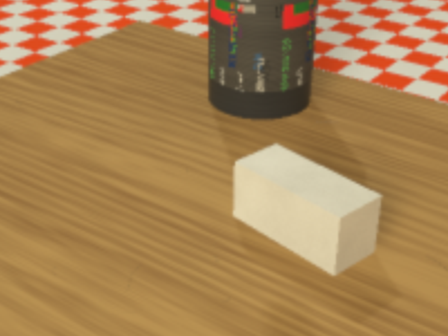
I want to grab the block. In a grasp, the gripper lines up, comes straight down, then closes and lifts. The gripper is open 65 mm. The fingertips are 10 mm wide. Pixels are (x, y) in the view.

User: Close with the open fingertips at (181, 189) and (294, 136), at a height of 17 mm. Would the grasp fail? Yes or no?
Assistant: Yes
